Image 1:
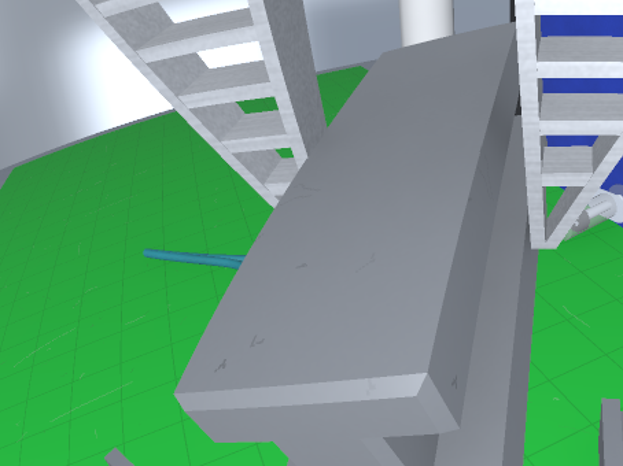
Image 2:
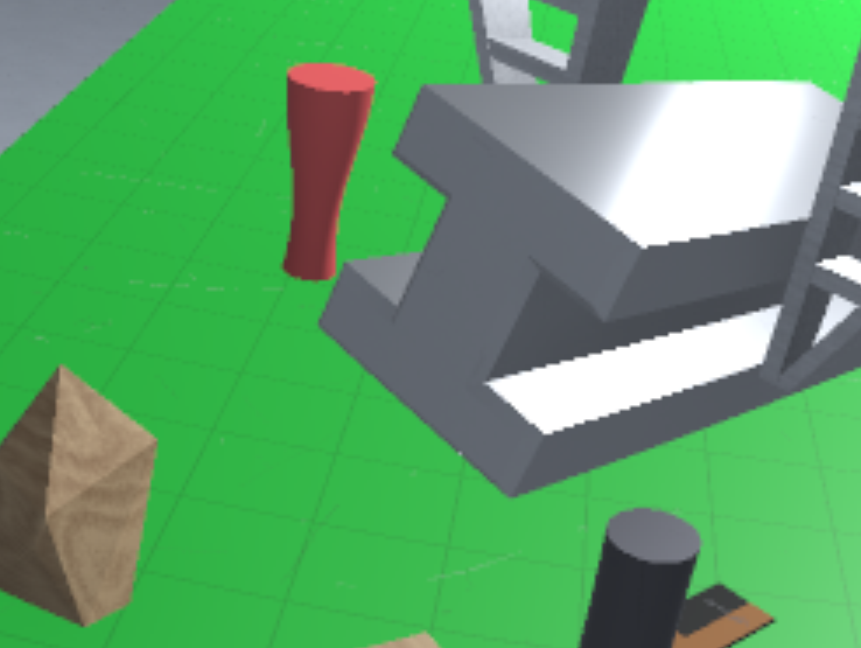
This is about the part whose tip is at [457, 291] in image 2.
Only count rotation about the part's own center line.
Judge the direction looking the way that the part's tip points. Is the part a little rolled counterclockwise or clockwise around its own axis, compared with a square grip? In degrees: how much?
10° counterclockwise

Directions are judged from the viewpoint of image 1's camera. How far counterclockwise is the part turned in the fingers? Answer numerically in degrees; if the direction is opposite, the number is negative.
10

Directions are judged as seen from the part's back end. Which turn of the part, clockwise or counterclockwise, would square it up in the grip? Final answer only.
clockwise
